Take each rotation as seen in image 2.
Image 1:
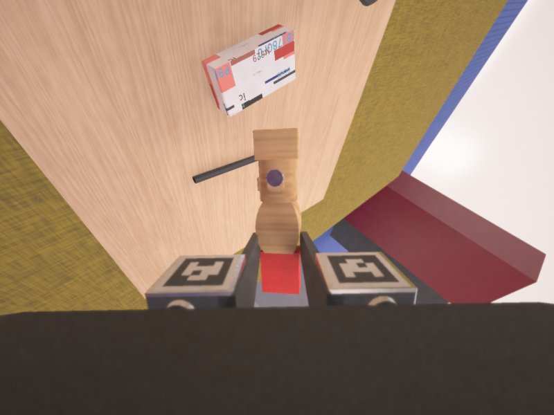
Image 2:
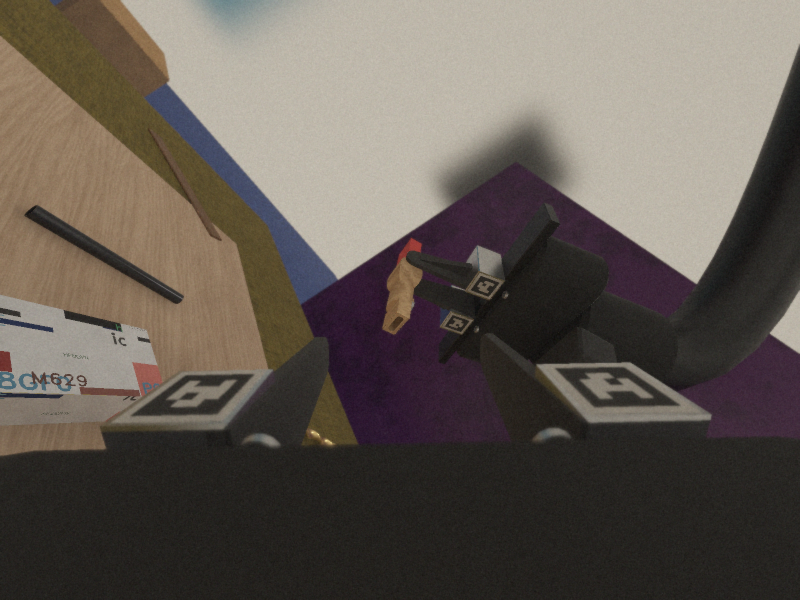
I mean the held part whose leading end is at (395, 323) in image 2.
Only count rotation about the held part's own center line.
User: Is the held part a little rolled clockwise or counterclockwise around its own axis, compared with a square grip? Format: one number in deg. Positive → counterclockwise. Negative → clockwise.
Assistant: -10

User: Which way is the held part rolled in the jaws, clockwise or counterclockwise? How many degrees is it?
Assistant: Clockwise, 10 degrees
